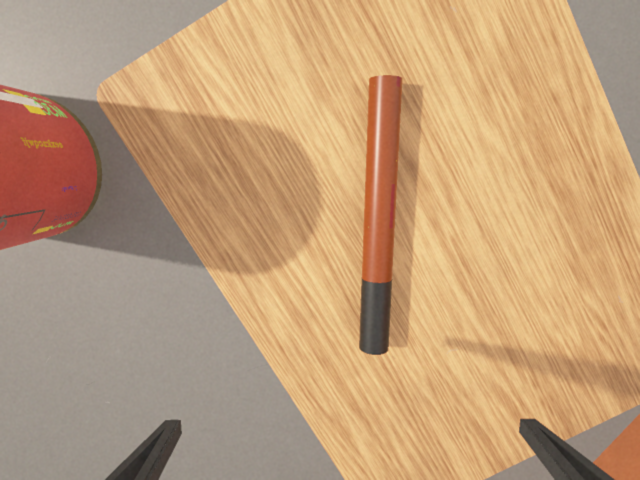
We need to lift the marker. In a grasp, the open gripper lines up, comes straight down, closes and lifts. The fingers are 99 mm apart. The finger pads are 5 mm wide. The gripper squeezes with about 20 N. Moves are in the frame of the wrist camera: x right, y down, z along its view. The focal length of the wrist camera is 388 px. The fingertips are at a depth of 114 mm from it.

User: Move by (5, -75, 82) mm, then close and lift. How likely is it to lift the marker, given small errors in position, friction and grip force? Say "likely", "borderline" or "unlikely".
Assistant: borderline

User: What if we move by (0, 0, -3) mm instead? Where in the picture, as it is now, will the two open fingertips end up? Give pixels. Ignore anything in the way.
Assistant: (177, 431) and (524, 430)

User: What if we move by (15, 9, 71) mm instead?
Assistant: (267, 373) and (475, 372)

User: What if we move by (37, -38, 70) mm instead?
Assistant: (312, 275) and (520, 275)

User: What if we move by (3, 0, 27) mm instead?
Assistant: (217, 390) and (490, 390)

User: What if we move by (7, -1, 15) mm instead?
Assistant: (218, 402) and (515, 401)

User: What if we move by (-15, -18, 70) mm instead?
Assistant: (203, 316) and (412, 315)

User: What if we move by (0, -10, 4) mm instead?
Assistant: (186, 387) and (511, 386)

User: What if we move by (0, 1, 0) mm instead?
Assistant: (180, 431) and (518, 430)
